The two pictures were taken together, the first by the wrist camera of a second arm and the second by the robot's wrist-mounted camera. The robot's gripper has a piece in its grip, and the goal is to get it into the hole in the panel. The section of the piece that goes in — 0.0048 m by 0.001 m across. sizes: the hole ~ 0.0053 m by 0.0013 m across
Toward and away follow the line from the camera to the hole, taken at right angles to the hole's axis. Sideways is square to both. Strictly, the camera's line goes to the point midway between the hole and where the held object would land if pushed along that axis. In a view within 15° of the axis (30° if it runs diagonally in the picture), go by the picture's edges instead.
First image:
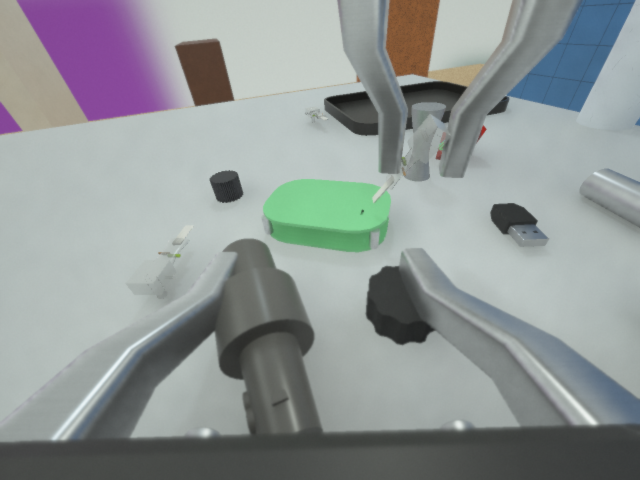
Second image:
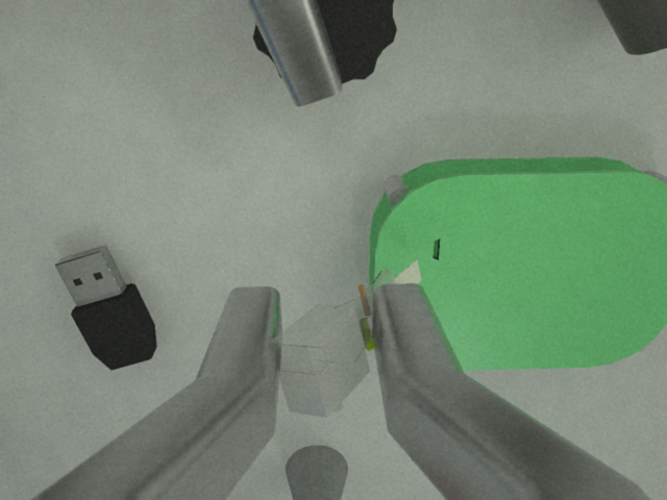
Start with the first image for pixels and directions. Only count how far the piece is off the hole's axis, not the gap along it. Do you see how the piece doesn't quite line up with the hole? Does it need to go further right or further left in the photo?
It needs to go further left.
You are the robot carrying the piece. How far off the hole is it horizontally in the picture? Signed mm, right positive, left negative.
+5.4 mm
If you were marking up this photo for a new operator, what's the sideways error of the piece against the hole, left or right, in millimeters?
Right, 5.4 mm
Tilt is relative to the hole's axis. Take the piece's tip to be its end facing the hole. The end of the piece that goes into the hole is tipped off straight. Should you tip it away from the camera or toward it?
toward
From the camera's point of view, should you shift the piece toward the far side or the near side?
The near side
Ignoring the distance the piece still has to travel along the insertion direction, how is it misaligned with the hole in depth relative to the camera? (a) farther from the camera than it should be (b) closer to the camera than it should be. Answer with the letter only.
a
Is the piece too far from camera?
Yes
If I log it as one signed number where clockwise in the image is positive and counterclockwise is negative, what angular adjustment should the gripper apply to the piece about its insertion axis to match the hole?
15°
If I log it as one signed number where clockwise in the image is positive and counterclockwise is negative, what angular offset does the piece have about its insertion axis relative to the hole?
-15°
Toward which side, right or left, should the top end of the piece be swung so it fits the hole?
left
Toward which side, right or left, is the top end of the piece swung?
right
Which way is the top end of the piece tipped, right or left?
It's tipped right.
